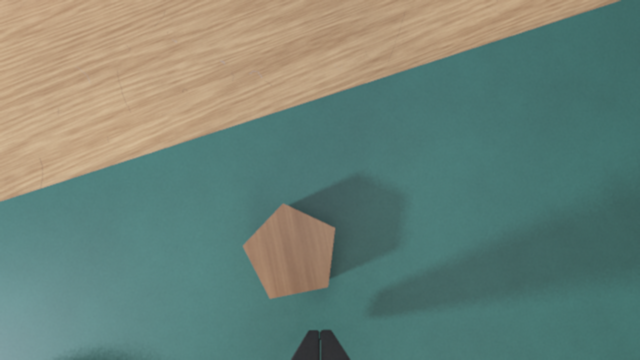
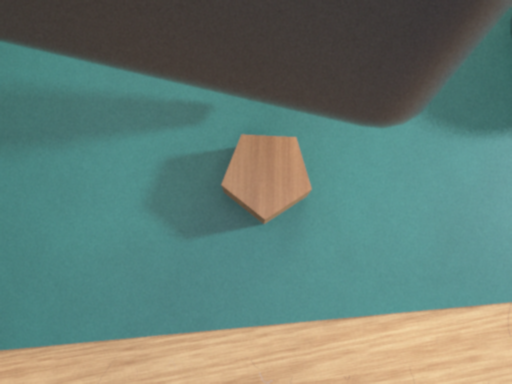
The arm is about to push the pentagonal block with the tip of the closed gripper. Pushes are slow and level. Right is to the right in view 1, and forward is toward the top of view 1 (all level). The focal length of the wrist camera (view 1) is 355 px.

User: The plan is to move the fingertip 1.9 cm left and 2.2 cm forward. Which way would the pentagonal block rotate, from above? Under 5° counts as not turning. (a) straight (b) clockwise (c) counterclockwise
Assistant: b
